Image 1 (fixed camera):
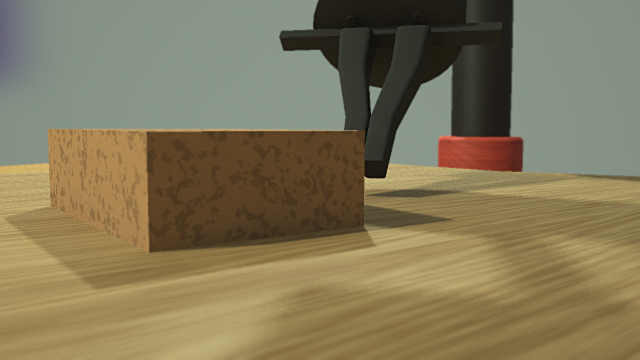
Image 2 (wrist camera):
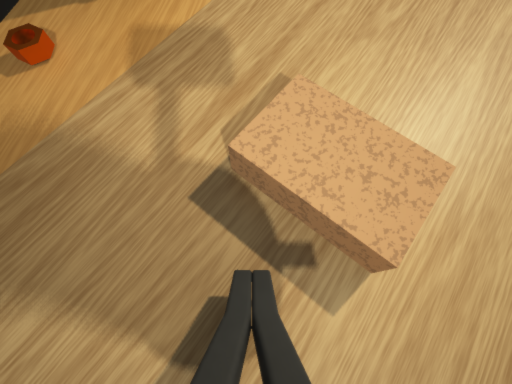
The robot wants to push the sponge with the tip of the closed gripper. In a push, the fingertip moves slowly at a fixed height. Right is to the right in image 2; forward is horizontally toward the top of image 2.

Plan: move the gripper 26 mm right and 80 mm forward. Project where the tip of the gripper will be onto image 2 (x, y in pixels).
(293, 147)

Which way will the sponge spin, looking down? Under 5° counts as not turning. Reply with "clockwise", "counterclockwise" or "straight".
clockwise

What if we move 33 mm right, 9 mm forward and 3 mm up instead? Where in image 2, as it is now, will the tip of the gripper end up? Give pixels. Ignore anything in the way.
(314, 260)

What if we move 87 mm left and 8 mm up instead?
(74, 278)
